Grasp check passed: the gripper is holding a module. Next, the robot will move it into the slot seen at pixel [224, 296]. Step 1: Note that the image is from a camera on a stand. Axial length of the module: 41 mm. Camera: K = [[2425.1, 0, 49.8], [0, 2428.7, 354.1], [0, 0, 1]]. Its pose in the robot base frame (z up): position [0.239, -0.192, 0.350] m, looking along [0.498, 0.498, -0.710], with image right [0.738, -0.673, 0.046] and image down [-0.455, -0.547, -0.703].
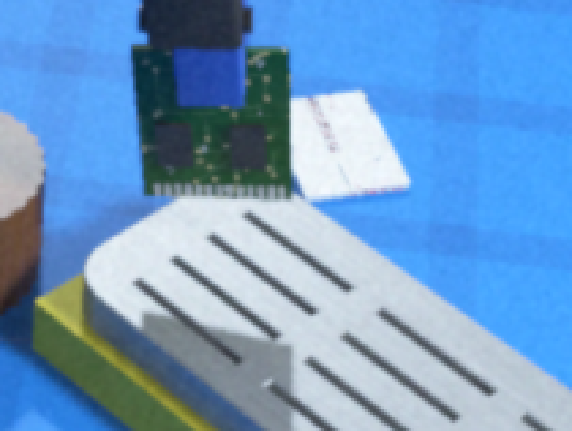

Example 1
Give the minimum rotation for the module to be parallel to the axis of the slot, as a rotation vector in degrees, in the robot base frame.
[0, 11, 0]
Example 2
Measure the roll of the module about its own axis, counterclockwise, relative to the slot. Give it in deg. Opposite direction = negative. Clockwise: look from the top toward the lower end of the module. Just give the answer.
41
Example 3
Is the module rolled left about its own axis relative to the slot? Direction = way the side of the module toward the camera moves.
No
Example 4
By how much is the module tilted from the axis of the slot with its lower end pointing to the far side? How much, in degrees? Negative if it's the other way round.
8
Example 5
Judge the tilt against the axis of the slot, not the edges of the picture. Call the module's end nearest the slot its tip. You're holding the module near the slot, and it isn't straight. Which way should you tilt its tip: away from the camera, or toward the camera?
toward
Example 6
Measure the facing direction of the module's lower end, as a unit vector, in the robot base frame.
[0.18, 0.00, -0.98]
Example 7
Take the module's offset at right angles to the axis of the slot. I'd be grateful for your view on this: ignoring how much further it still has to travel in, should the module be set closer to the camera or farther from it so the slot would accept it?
closer
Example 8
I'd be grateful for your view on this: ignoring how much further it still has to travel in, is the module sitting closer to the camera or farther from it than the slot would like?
farther
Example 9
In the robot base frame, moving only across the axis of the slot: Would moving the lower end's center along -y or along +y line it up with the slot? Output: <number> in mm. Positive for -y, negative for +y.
9.7
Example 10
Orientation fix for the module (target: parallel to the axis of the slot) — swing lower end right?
No
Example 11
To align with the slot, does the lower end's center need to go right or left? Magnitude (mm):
3.7 mm right
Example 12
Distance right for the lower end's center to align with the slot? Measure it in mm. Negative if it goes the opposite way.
3.7
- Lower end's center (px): (218, 196)
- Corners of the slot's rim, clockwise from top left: (168, 258), (175, 254), (281, 334), (274, 339)
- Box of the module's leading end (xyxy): [143, 190, 293, 201]
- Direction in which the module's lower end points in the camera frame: [0.09, 0.61, 0.79]
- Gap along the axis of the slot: 16.0 mm
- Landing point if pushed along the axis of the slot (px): (210, 256)
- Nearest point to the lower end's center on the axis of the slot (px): (232, 235)
